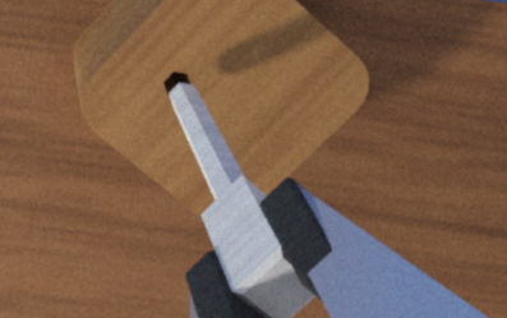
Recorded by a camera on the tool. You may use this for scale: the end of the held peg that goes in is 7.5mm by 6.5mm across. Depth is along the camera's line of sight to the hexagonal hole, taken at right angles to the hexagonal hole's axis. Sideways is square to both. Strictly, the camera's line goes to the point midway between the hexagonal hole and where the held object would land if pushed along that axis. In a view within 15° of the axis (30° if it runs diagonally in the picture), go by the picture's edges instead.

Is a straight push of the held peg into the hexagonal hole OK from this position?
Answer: Yes. It's lined up and straight, so push it straight in.

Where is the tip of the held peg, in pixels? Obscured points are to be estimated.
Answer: [183, 95]

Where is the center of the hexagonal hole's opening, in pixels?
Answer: [177, 84]

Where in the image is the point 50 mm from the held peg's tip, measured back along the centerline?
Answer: [228, 186]

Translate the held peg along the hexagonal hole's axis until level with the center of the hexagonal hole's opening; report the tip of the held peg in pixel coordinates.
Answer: [178, 84]
